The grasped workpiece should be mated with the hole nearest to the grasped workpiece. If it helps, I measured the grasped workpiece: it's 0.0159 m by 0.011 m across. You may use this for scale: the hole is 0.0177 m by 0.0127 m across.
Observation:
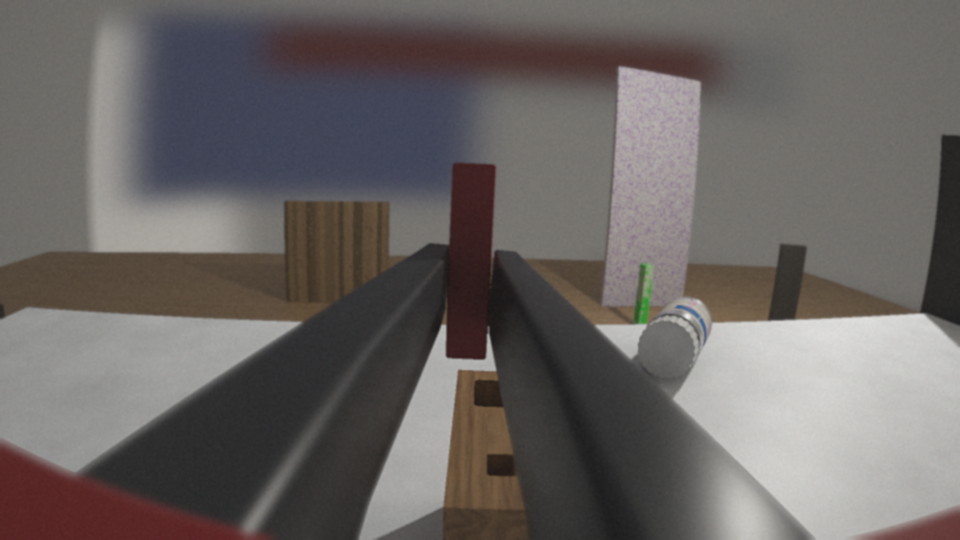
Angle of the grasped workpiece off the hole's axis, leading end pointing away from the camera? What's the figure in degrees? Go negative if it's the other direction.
-2
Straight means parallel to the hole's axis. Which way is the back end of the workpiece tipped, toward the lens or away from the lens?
Away from the lens
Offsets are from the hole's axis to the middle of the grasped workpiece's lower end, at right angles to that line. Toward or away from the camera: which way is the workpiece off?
Away from the camera
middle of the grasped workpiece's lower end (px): (466, 350)
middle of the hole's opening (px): (496, 393)
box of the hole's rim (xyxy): [473, 379, 520, 408]
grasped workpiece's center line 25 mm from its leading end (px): (470, 262)
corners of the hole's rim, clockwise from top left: (474, 379), (516, 381), (520, 408), (473, 406)
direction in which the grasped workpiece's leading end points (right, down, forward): [-0.05, 0.98, 0.18]
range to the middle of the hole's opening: 14.1 cm
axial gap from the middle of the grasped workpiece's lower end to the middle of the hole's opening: 1.23 cm
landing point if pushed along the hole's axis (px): (464, 389)
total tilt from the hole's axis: 2 deg
